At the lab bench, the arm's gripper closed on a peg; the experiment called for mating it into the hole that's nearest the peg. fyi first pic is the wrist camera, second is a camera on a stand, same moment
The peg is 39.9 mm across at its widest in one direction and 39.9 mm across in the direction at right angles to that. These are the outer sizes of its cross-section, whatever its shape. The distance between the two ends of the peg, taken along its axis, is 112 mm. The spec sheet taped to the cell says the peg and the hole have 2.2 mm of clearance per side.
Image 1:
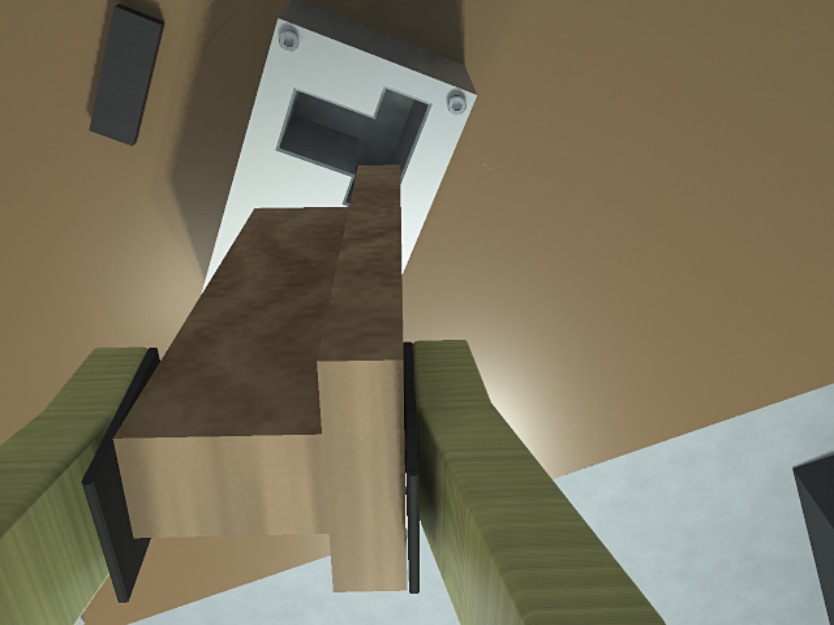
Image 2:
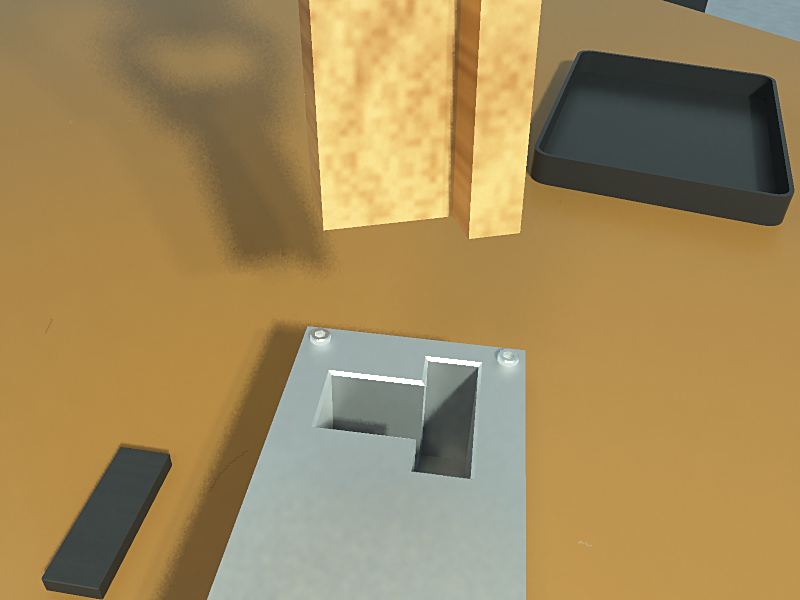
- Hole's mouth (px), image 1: (347, 142)
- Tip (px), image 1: (329, 237)
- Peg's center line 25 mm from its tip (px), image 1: (321, 269)
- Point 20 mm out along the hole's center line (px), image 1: (345, 160)
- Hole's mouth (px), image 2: (398, 406)
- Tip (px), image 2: (404, 204)
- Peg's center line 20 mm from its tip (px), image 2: (404, 118)
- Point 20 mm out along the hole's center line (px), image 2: (401, 354)
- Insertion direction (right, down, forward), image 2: [-0.03, 0.79, 0.61]
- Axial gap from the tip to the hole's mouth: 70.3 mm
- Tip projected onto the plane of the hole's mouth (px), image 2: (395, 420)
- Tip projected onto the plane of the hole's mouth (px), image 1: (342, 155)
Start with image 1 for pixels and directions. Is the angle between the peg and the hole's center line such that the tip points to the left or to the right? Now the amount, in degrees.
2 degrees right
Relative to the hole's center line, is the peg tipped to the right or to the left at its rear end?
Left
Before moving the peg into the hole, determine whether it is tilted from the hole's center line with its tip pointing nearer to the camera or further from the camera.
Further
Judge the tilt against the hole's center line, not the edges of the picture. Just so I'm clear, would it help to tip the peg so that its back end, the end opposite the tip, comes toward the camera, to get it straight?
No
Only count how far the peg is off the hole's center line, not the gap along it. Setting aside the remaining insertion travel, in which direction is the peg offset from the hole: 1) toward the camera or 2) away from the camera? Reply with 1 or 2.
2
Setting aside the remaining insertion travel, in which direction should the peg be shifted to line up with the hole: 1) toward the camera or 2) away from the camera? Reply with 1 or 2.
1
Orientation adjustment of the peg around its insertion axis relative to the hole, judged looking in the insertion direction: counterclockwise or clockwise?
clockwise
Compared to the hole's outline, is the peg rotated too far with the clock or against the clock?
against
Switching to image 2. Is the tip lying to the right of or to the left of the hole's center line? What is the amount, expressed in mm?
0.8 mm left
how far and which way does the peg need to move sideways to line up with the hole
0.8 mm right
